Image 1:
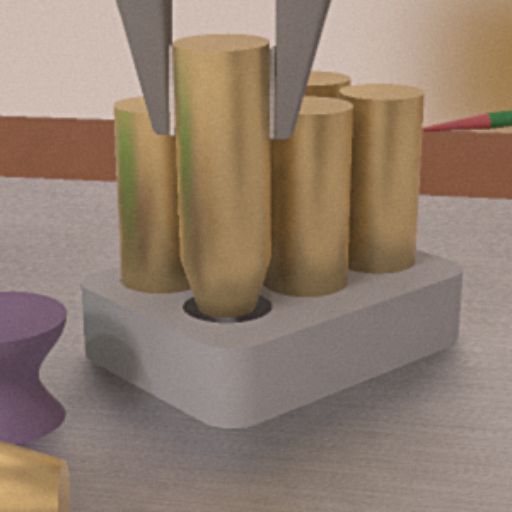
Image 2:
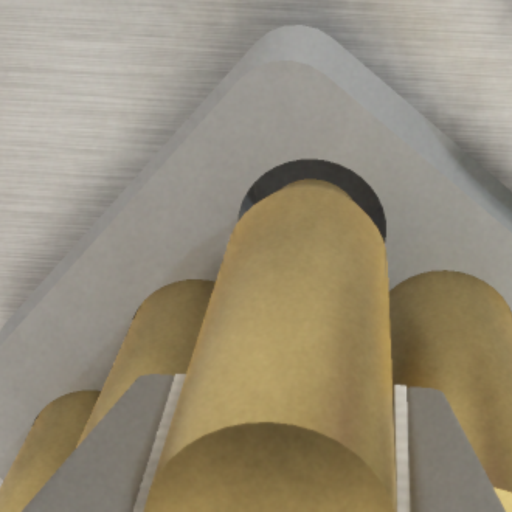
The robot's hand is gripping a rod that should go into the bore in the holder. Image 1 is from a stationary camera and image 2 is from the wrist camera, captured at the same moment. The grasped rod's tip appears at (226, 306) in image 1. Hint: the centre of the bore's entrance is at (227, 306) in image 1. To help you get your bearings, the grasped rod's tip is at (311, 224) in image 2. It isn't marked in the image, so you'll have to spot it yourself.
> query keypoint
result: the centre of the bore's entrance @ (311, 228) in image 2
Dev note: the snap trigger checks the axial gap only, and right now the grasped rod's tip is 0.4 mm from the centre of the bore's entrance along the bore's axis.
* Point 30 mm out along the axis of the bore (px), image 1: (226, 207)
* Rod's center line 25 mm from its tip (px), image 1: (225, 225)
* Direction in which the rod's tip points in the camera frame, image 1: [0.02, 0.92, 0.39]
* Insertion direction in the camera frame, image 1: [0.01, 0.93, 0.36]
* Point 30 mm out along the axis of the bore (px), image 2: (298, 318)
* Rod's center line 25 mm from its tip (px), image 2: (302, 292)
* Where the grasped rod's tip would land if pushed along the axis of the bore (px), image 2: (312, 223)
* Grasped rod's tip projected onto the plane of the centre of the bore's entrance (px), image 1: (226, 307)

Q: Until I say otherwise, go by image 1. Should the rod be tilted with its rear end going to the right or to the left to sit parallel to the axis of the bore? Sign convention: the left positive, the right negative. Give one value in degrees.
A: -1

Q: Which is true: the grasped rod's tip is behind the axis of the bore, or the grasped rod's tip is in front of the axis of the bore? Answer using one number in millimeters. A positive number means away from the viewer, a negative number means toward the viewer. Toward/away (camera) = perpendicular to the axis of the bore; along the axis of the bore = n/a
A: -1.0

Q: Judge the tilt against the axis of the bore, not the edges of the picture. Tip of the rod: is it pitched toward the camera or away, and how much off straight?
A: Away, 2°
